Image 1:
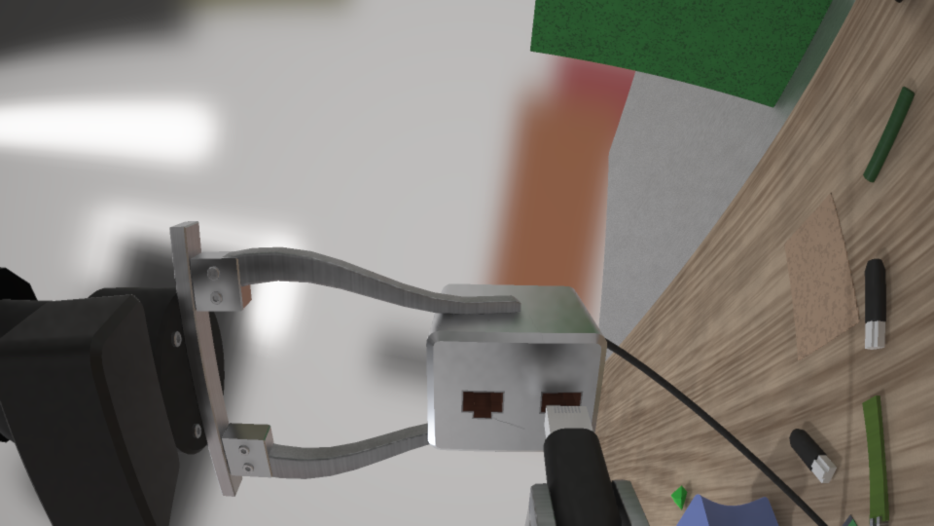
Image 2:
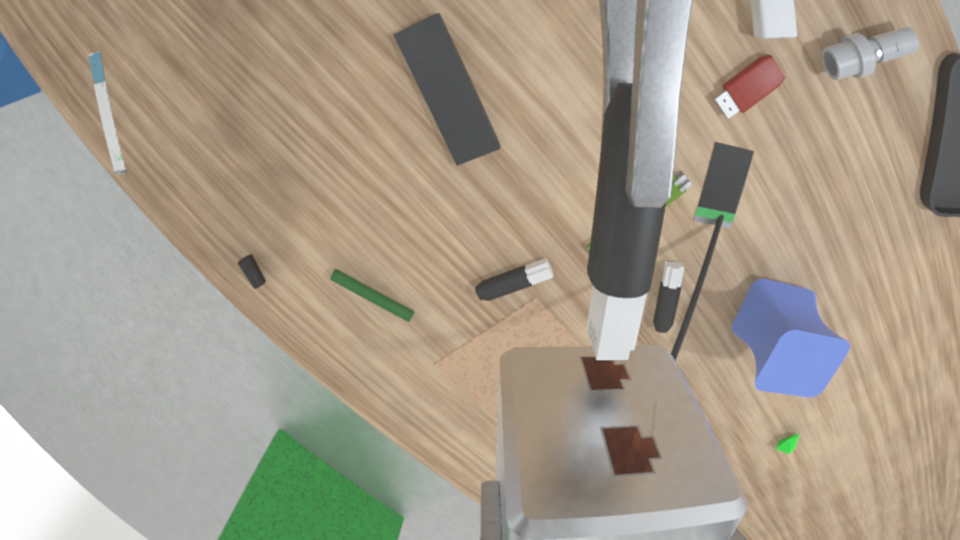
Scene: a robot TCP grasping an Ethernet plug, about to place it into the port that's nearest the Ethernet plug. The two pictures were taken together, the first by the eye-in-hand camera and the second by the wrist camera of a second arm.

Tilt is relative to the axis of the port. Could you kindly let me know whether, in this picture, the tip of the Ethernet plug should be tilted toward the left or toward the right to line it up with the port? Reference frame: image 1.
The tip should be tilted toward the left.

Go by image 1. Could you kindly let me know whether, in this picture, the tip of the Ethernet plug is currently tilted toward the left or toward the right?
The tip is tilted toward the right.
